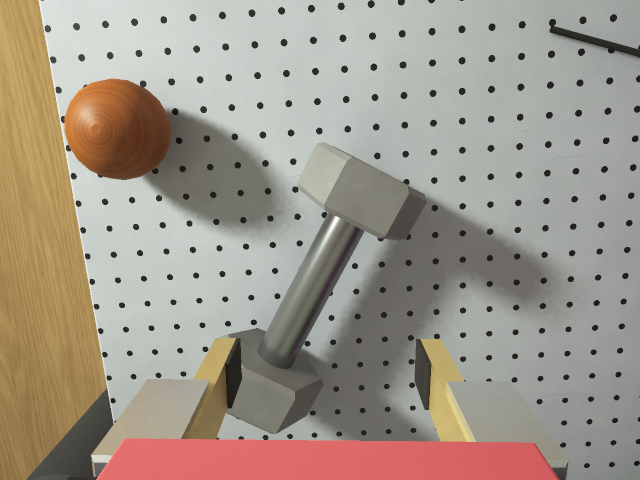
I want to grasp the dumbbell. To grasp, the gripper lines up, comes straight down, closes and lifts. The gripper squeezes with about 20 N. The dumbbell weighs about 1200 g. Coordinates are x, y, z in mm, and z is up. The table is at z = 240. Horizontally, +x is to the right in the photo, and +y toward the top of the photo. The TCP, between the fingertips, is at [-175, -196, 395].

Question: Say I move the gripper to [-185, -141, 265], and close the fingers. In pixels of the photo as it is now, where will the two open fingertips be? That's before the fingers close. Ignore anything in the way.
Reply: [261, 169] and [362, 169]

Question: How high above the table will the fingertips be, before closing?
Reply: 25 mm

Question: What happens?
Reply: A finger hits the dumbbell on the way in.

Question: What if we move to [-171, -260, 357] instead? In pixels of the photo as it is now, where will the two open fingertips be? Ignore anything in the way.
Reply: [270, 453] and [403, 454]

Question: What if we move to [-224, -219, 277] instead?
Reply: [197, 302] and [296, 303]

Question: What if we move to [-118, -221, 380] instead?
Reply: [401, 401] and [557, 402]
